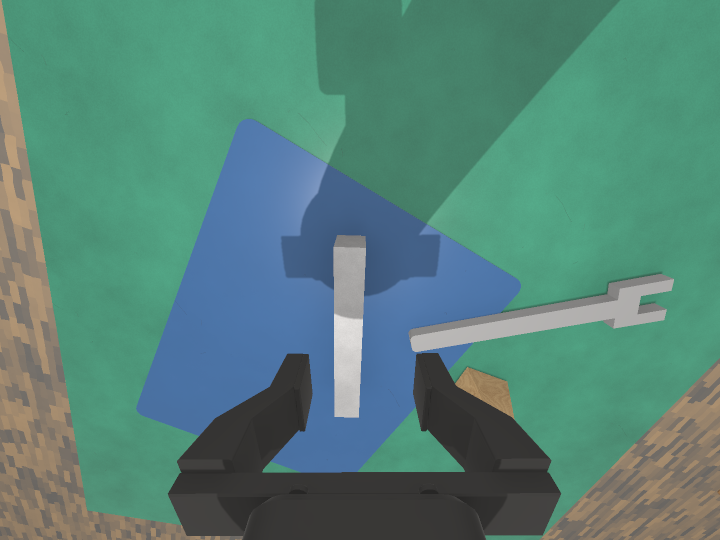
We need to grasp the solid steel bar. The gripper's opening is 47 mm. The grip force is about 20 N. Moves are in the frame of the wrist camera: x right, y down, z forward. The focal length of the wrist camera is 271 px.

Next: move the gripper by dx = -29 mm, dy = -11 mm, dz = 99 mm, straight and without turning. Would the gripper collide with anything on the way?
Yes.
